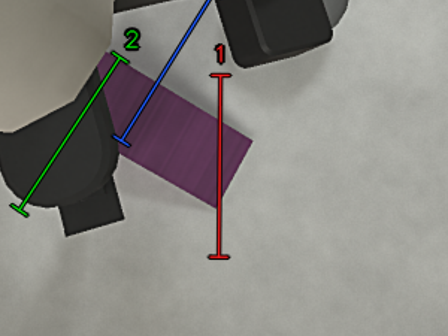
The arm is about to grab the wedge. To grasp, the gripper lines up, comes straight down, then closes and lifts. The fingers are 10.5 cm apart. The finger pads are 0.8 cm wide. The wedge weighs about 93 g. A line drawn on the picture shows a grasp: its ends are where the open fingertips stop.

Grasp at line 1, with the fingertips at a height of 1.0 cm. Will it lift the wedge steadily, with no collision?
No.
